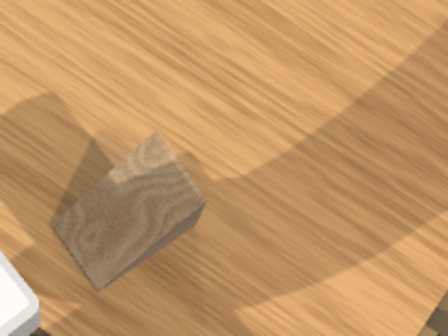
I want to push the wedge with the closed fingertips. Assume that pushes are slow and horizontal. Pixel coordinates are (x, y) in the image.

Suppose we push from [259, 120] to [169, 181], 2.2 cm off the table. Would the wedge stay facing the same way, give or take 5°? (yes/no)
yes
